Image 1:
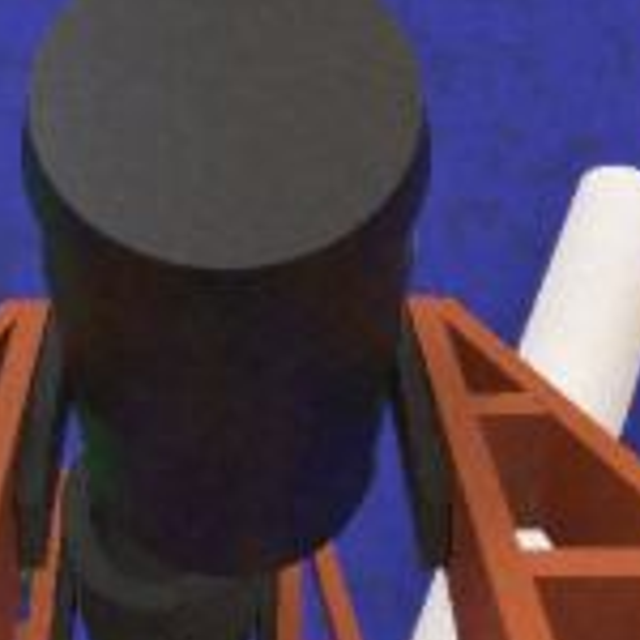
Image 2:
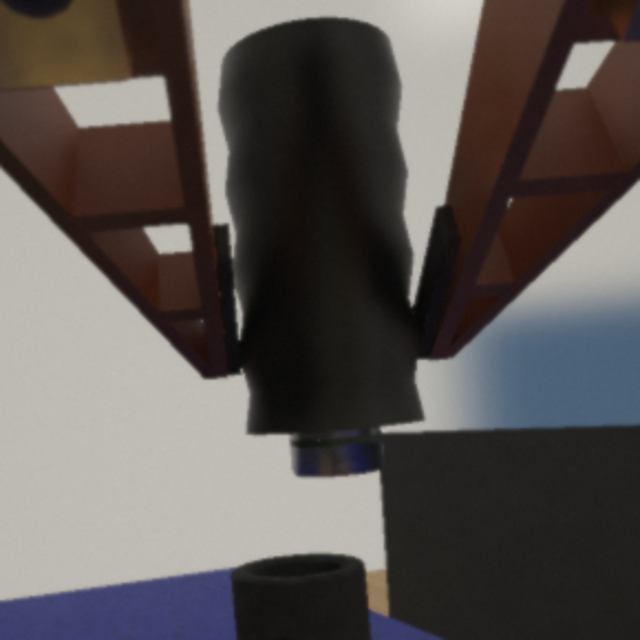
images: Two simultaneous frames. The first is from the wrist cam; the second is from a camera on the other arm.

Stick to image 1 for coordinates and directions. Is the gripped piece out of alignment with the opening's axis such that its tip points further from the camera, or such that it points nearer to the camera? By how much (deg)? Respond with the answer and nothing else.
Further, 2 degrees

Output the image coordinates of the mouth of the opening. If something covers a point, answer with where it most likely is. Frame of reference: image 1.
(159, 506)

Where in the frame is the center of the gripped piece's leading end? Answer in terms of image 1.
(230, 449)

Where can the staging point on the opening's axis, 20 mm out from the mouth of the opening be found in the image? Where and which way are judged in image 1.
(147, 406)

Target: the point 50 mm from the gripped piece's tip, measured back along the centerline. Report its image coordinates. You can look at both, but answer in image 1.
(224, 107)

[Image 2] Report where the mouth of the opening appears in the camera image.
(297, 565)

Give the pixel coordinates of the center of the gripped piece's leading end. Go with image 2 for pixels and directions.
(337, 472)

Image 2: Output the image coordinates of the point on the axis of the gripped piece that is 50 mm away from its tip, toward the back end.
(307, 76)

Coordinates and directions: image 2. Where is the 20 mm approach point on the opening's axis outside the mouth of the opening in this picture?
(284, 411)

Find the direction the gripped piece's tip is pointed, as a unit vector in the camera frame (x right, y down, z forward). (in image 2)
[0.08, 0.99, 0.07]

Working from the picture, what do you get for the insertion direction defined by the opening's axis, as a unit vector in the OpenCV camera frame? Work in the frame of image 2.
[0.09, 1.00, 0.03]

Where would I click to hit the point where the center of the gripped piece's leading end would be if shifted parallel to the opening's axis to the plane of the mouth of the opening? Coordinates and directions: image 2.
(345, 561)

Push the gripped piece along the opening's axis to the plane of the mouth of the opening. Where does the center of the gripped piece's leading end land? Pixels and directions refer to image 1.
(231, 505)

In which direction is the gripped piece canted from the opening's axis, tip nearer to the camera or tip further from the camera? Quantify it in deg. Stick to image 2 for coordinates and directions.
Further, 2 degrees
